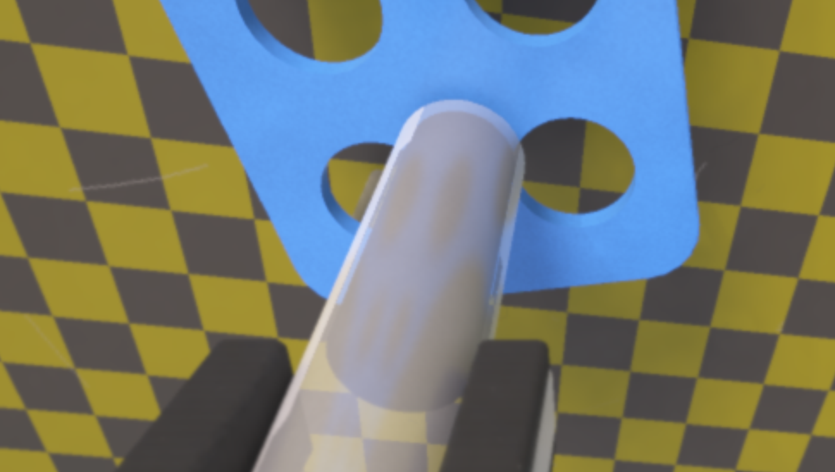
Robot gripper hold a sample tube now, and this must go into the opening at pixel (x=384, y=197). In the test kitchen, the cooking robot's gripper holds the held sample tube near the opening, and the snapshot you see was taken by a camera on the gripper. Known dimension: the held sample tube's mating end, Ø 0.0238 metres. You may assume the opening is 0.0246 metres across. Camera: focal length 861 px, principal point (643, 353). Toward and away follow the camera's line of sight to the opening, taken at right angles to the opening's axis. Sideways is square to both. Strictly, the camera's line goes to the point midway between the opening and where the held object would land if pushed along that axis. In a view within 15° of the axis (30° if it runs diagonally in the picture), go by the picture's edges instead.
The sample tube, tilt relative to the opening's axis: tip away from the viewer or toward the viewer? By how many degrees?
Away, 2°
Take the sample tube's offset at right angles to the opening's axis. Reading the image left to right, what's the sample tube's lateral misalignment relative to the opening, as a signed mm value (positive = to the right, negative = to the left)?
+11.2 mm
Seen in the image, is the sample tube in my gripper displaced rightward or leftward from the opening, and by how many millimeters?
Rightward, 11.2 mm
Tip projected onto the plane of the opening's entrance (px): (463, 151)
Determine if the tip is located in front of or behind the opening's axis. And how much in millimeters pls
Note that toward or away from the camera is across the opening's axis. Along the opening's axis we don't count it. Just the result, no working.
In front, 16.7 mm
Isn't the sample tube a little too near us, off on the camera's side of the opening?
Yes
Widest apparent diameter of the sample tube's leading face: 117 px
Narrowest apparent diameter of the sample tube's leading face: 98 px
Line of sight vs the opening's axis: 36°
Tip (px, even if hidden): (462, 156)
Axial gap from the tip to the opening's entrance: 2.0 mm
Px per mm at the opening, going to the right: 5.3
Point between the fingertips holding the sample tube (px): (393, 397)
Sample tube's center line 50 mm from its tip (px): (413, 319)
